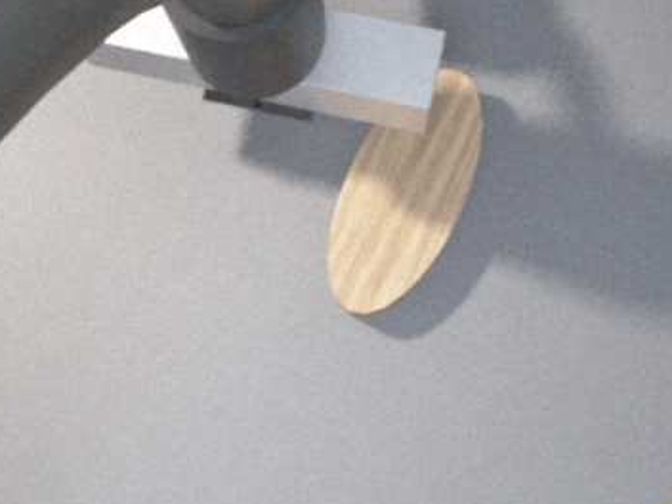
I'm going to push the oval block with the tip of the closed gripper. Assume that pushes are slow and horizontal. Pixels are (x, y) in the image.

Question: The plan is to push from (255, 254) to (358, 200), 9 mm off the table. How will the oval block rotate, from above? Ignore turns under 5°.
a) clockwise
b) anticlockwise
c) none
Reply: c
